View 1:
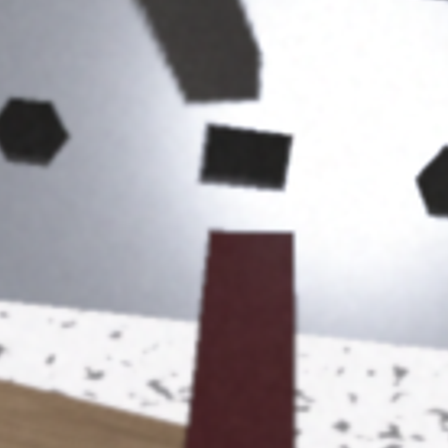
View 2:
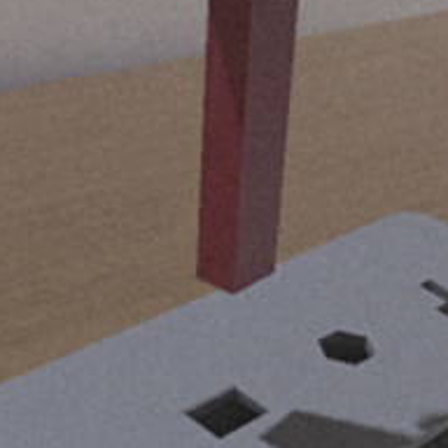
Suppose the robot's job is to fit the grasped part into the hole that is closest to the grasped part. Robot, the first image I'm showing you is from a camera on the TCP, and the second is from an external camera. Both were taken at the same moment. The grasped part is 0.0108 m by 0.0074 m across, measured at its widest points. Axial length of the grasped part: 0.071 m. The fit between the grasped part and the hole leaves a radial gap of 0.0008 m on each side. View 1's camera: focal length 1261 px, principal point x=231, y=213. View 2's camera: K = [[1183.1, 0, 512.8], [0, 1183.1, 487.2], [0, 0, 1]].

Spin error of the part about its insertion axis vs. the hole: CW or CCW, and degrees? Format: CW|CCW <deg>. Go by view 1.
CCW 7.5
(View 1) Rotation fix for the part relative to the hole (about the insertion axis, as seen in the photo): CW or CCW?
CW
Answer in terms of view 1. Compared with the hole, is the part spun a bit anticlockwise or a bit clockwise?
anticlockwise
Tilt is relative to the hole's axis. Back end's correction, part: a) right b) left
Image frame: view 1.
a
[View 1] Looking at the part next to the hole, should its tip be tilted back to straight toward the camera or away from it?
Its tip should be tilted back away from the camera.
